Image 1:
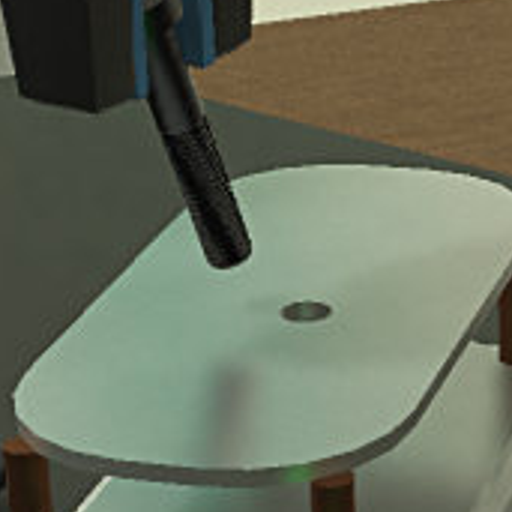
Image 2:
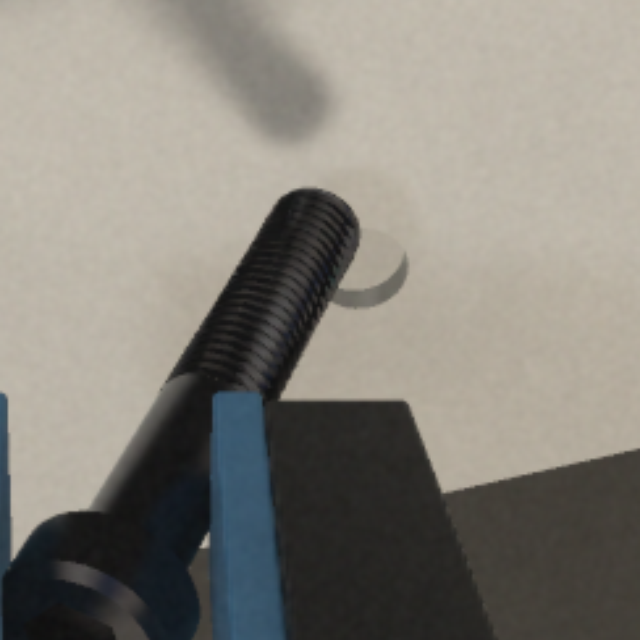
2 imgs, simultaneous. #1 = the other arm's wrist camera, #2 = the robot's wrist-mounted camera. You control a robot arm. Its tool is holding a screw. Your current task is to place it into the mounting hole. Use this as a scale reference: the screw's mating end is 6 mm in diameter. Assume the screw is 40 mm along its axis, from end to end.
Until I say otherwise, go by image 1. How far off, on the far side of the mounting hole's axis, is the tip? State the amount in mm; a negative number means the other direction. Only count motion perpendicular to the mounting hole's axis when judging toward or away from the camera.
1.6

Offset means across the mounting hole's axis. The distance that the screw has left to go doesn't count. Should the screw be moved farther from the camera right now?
No

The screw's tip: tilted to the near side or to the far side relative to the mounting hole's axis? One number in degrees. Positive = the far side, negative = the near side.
17.1

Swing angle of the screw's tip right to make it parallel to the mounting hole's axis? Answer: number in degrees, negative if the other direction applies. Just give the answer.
-12.8

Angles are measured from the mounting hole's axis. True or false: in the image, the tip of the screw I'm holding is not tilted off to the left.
True
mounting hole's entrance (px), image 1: (306, 311)
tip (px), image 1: (230, 254)
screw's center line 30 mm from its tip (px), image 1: (158, 57)
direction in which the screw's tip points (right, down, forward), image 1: [0.24, 0.69, 0.68]
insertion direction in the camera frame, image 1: [0.04, 0.89, 0.45]
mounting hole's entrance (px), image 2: (360, 269)
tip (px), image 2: (316, 226)
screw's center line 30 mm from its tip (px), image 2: (149, 519)
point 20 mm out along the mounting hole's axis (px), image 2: (396, 456)
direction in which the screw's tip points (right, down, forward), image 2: [0.36, -0.46, 0.81]
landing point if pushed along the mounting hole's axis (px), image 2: (306, 165)
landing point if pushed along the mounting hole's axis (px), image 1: (233, 310)
